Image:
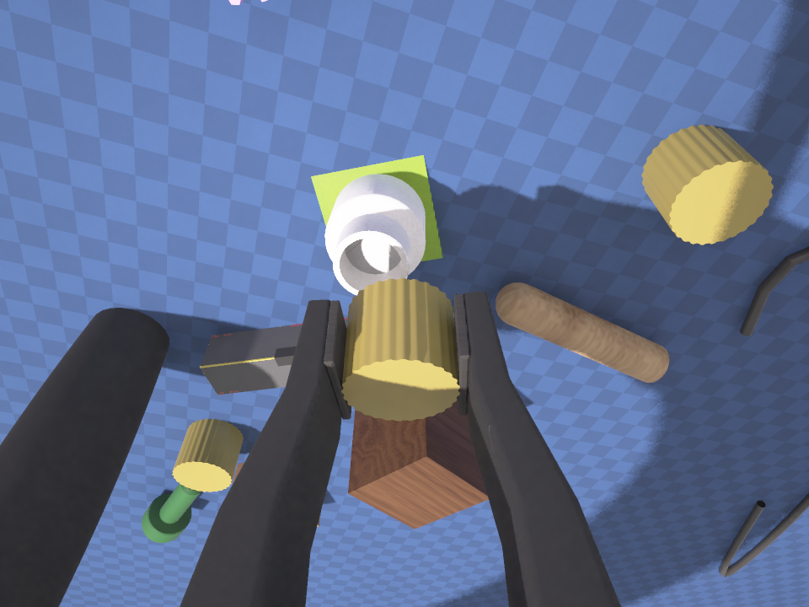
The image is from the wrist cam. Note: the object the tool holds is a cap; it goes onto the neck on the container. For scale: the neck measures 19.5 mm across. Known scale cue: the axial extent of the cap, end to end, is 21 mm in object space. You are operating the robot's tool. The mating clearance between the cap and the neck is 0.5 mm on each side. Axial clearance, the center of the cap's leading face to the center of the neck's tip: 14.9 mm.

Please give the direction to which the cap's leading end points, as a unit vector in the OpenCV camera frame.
[0.00, -0.76, 0.65]
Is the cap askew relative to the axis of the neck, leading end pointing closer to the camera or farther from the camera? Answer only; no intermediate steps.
closer
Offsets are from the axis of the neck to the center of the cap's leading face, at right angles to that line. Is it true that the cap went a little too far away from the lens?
Yes
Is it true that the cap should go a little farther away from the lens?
No
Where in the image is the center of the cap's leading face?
[400, 314]
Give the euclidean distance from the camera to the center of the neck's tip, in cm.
13.3 cm
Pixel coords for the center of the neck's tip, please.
[370, 266]
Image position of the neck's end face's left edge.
[332, 262]
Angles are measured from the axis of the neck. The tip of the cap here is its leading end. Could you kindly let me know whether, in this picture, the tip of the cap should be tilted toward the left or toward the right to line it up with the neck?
The tip should be tilted toward the right.
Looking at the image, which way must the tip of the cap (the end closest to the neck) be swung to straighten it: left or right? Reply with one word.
right
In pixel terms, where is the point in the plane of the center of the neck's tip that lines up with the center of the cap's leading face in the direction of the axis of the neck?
[402, 281]
